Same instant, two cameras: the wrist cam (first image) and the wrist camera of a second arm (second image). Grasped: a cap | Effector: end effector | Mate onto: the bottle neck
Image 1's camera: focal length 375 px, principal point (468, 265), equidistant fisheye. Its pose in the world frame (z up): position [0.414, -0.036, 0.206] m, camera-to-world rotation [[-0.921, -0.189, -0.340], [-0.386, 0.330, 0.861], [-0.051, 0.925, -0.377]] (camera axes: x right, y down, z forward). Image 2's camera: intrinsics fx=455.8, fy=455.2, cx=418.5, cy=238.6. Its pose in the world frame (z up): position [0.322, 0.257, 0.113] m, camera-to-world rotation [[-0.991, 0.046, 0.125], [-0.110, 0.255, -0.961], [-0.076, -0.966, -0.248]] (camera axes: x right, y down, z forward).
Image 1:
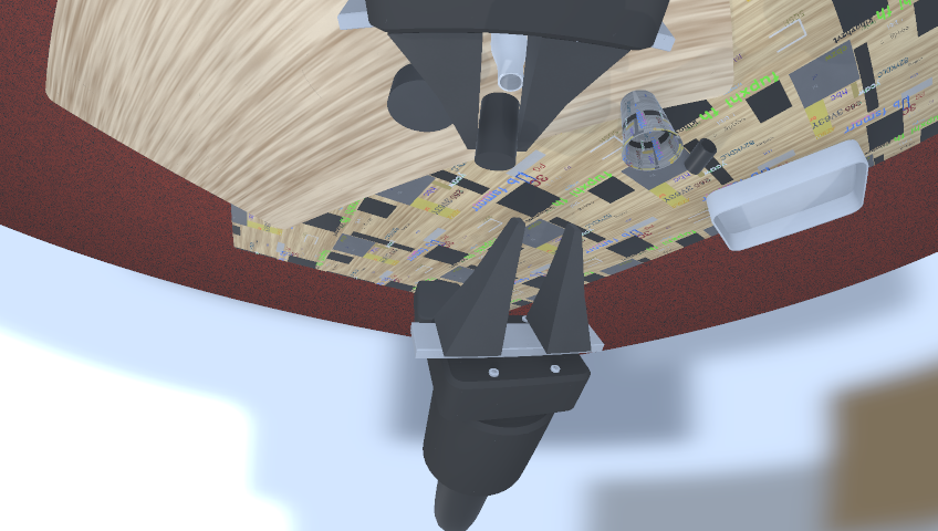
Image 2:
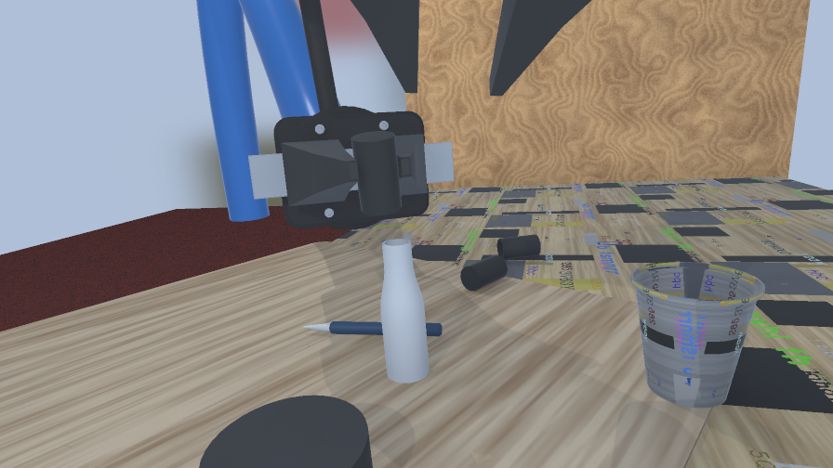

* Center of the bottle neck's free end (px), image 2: (396, 242)
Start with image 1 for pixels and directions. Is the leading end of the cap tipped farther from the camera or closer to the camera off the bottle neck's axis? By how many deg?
Closer, 11.2°
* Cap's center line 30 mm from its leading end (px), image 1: (495, 160)
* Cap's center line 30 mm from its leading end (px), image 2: (373, 137)
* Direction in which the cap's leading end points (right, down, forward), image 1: [0.11, -0.98, 0.18]
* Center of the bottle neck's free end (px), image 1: (510, 82)
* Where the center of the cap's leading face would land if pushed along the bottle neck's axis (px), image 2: (385, 243)
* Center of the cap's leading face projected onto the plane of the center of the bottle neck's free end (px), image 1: (500, 81)
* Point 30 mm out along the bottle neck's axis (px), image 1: (511, 126)
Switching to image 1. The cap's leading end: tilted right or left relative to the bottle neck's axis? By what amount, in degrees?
Right, 4.4°
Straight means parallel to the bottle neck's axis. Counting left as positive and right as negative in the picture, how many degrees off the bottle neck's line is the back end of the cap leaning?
4.4°
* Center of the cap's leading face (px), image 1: (500, 103)
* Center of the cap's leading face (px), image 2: (381, 207)
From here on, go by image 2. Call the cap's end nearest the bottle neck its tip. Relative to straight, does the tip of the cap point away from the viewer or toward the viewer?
away
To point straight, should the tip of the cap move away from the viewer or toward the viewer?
toward
